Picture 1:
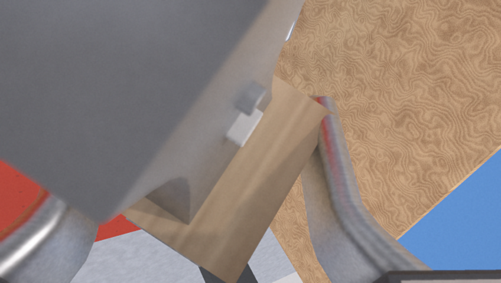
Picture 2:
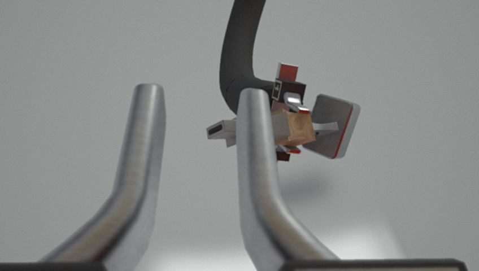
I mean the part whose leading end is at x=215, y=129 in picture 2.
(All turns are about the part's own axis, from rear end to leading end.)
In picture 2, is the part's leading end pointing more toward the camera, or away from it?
toward
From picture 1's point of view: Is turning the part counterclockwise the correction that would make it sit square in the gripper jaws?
yes
